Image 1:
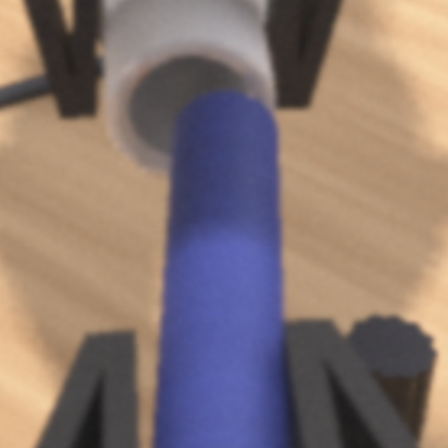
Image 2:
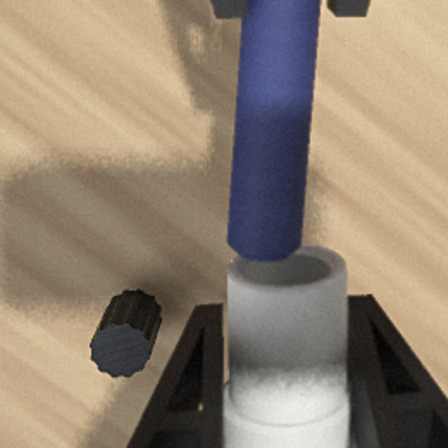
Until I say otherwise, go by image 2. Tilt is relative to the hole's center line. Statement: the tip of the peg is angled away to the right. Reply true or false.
false

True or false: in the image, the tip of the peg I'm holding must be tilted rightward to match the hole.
True

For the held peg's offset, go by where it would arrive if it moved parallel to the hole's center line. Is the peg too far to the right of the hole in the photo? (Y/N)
N

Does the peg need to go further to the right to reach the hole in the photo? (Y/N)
Y
